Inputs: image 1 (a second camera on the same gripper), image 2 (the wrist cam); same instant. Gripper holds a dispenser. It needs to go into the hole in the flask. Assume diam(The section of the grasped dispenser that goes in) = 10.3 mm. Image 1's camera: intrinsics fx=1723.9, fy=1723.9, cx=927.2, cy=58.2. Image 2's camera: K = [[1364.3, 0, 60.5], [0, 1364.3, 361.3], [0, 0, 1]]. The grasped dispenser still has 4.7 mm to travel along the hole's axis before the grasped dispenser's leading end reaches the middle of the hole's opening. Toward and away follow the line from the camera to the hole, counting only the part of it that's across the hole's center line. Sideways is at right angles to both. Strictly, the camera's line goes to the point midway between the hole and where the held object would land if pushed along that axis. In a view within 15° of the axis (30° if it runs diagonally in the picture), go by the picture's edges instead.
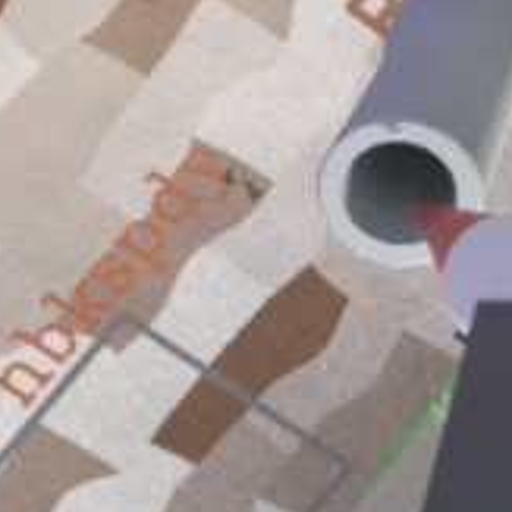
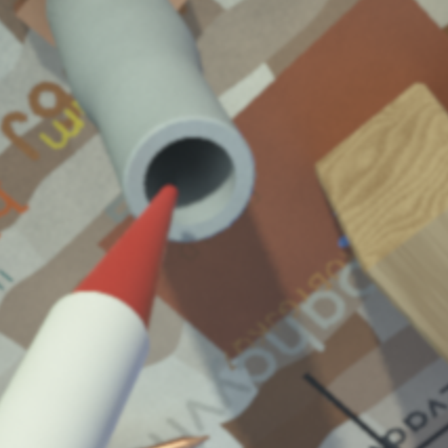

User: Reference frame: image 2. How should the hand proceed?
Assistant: Tilt the dispenser's tail end 26° right, pivoting on its leading end. Move the dispenser 2.9 mm right and 1.8 mm to the far side. Then guide it straight in.
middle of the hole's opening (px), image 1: [399, 193]
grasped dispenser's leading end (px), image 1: [424, 212]
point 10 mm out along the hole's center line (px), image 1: [381, 232]
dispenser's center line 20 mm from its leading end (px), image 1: [474, 251]
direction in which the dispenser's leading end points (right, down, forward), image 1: [-0.49, -0.11, 0.87]
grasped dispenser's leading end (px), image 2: [170, 193]
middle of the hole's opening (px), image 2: [189, 181]
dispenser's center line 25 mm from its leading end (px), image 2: [113, 304]
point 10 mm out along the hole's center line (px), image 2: [204, 210]
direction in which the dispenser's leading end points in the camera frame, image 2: [0.31, -0.59, 0.74]
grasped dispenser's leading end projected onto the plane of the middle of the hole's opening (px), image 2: [163, 179]
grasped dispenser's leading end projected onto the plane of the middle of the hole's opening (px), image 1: [432, 194]
